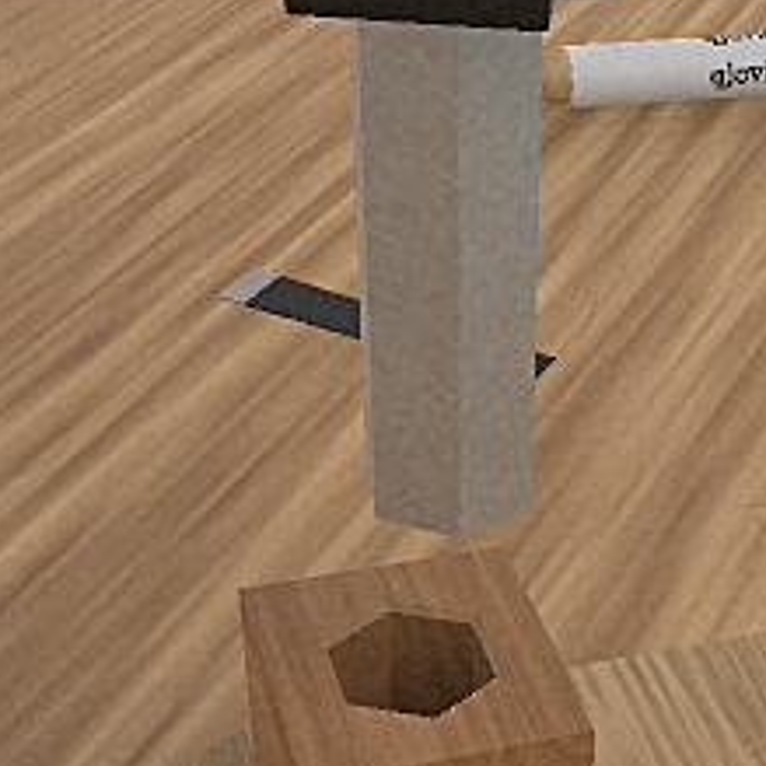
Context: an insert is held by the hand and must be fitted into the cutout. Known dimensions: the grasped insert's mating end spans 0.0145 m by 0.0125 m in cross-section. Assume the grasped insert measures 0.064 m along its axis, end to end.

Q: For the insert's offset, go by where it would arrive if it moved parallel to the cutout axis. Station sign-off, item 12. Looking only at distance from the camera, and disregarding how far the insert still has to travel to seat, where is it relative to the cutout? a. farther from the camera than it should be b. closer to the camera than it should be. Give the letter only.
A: a

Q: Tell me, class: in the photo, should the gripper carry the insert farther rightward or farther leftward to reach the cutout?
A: It should carry it farther leftward.

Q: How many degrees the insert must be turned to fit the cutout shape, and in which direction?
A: 7.7° counterclockwise

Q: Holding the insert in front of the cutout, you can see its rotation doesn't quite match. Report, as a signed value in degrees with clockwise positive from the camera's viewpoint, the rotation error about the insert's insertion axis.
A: +7.7 degrees

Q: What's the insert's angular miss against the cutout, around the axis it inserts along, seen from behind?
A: 7.7 degrees clockwise
